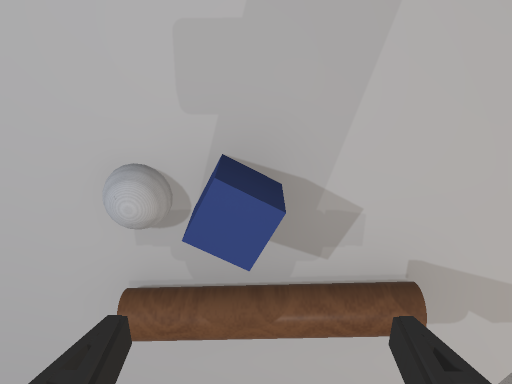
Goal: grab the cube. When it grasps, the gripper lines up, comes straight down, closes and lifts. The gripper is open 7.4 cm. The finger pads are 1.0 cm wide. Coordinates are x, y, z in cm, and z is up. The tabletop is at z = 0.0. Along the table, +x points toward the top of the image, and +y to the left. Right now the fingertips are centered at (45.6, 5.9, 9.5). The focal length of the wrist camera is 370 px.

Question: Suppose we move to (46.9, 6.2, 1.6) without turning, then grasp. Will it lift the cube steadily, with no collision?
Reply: No

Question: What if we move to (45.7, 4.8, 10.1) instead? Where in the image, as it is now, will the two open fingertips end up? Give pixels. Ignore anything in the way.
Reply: (165, 340) and (440, 341)

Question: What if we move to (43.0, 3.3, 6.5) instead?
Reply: (233, 325) and (425, 326)
